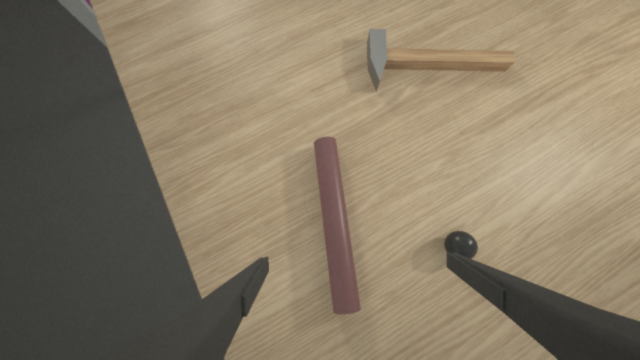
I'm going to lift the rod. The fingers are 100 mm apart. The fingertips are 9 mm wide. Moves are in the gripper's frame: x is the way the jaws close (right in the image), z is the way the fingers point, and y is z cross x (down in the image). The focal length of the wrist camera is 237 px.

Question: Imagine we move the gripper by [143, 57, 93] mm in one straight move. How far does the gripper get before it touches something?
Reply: All the way

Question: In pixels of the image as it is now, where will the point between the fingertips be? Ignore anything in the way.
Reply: [491, 277]

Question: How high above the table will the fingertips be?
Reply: 20 mm

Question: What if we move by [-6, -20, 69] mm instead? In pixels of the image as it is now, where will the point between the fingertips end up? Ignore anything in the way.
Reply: [337, 206]

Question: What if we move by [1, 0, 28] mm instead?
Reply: [352, 245]

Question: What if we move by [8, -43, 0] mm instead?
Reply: [370, 185]

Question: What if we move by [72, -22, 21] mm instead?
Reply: [463, 213]
